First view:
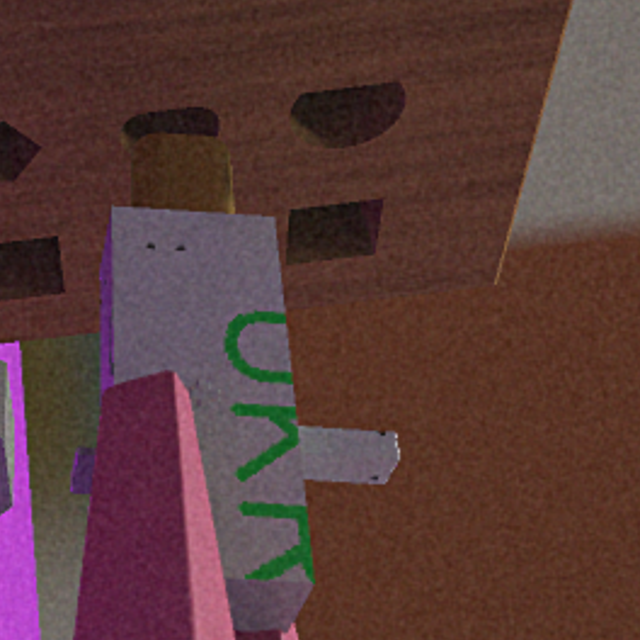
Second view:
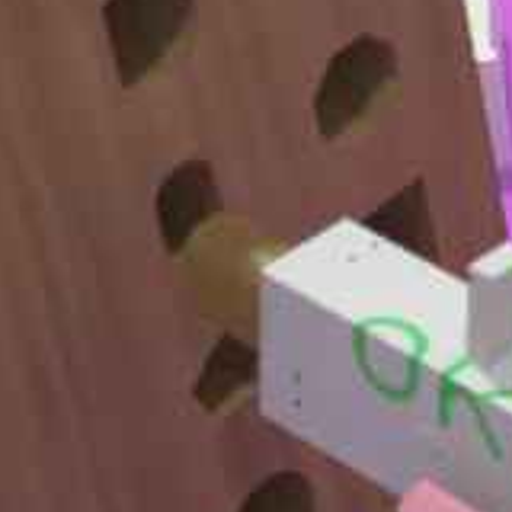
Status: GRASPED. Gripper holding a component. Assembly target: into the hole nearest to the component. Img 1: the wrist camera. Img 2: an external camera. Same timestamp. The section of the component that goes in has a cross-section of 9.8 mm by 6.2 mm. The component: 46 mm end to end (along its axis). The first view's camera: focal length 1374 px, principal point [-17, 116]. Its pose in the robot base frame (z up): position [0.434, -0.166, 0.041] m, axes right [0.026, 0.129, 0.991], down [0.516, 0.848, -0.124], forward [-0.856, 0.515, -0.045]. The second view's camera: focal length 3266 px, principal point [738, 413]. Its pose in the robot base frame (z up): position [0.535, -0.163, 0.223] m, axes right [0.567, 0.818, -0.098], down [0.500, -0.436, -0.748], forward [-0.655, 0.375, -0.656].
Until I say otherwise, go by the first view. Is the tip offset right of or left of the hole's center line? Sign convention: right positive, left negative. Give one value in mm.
0.5

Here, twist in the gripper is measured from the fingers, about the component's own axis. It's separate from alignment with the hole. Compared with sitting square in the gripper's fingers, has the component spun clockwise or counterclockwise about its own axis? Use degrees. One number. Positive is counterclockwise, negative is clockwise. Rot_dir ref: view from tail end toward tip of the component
-28.8

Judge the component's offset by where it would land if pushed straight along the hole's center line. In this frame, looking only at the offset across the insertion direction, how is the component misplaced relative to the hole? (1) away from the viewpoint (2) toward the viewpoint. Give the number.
2

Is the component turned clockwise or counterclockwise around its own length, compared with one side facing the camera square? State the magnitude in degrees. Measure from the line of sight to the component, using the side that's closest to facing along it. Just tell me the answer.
clockwise, 10.5 degrees

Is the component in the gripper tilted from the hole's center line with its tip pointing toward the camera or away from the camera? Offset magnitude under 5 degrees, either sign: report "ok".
ok

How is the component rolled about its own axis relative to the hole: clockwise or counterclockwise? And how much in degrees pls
clockwise, 9.1 degrees

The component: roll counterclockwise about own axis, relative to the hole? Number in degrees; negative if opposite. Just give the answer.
-9.1
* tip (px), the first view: [179, 153]
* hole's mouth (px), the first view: [169, 132]
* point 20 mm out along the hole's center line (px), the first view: [201, 287]
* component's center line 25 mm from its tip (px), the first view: [191, 372]
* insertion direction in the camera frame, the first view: [-0.06, -0.73, 0.68]
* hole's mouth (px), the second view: [190, 213]
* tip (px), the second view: [208, 262]
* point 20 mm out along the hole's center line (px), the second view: [353, 290]
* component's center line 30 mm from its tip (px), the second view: [472, 413]
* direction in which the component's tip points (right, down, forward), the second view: [-0.79, -0.43, 0.44]
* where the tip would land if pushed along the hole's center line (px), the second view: [157, 237]
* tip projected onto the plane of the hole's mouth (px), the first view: [169, 106]

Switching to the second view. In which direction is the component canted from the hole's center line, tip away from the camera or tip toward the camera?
toward
